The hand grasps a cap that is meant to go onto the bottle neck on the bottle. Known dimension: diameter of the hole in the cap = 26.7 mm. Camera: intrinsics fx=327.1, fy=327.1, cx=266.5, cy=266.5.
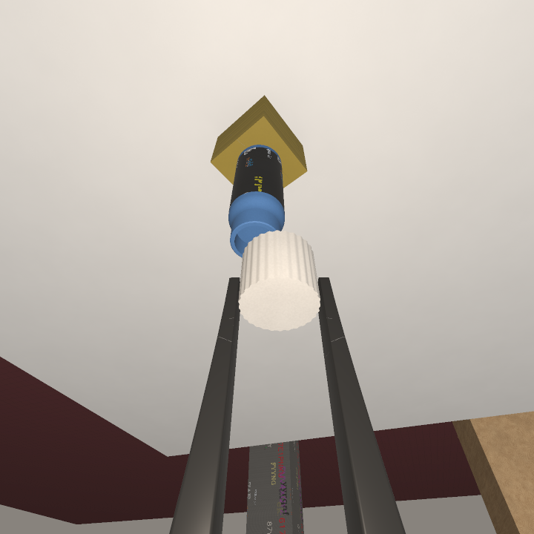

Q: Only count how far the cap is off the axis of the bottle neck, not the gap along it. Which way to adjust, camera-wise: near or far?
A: Far.

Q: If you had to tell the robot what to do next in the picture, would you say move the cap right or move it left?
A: I'd say move it left.

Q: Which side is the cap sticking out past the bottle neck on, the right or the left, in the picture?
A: right
